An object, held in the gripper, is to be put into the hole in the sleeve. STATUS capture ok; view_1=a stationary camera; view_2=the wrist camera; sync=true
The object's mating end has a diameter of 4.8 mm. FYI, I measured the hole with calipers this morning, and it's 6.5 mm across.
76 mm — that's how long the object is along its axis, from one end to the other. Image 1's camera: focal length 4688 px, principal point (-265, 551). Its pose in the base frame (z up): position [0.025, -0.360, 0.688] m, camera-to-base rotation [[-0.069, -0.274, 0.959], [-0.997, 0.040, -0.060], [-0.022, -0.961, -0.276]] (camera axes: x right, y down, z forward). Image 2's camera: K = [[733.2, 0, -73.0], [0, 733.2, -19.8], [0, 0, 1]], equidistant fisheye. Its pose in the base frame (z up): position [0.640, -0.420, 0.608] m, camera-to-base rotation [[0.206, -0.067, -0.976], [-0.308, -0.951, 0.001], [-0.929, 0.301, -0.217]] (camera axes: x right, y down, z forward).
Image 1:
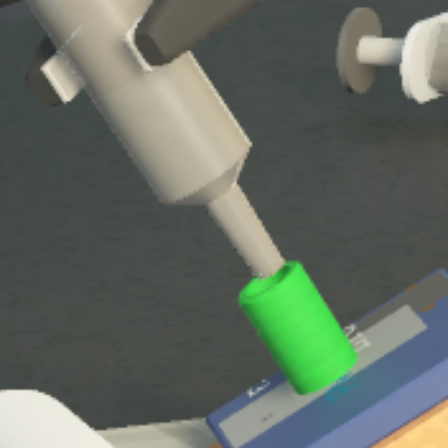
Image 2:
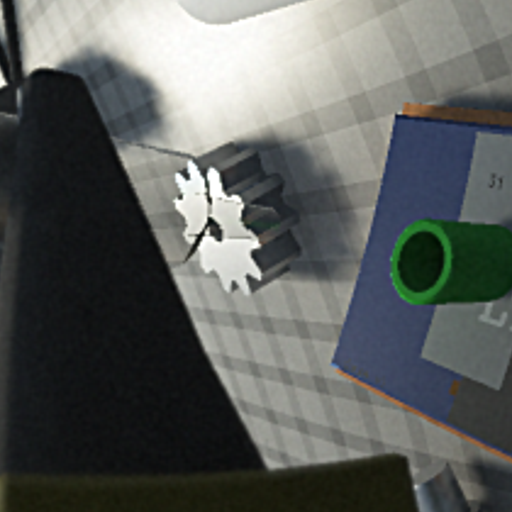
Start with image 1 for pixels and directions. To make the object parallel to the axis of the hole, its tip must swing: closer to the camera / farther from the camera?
Farther
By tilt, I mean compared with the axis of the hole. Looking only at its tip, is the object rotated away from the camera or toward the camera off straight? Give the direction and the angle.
Toward the camera, 3°
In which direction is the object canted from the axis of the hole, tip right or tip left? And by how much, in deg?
Right, 1 degree
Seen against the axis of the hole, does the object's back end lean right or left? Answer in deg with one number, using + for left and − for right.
+1
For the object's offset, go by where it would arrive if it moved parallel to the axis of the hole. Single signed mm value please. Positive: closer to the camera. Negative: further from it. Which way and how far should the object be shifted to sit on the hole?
-19.2
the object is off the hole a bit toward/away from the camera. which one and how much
toward, 19.2 mm
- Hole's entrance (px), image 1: (267, 280)
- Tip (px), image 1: (271, 271)
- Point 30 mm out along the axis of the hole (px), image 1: (142, 83)
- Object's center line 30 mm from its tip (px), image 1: (135, 67)
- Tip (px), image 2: (269, 224)
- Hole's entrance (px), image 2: (420, 261)
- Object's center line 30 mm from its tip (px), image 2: (50, 190)
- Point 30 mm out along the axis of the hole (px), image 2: (197, 245)
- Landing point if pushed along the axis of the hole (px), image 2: (305, 228)
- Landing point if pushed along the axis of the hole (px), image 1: (297, 312)
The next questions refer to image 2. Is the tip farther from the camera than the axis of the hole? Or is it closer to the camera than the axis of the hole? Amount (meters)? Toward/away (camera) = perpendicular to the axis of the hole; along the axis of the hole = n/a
Farther, 0.0190 m
